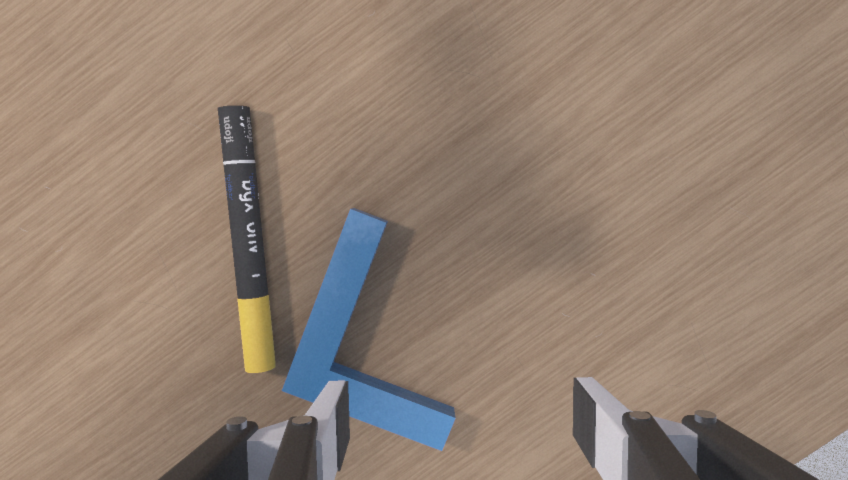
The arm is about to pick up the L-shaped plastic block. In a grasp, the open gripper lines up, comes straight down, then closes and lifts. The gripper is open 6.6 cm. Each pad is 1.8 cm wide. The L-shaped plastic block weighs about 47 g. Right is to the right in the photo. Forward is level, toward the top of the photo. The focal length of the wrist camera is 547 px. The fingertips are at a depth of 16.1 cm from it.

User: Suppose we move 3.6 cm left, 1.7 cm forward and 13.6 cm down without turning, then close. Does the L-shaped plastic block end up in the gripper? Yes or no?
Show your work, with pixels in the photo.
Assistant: Open fingertips: [316, 277] and [438, 275]
Their height above the table: 0.7 cm
Way in: clear.
The fingers overlap it by 0.7 cm from their tips.
Width at the pads: 3.2 cm
Once gripped, the pads press on it head-on.
Weight: about 47 g
Center of mass: [356, 346], 3.8 cm horizontally from the middle of where it's gripped
The pads can hold that.
Answer: Yes
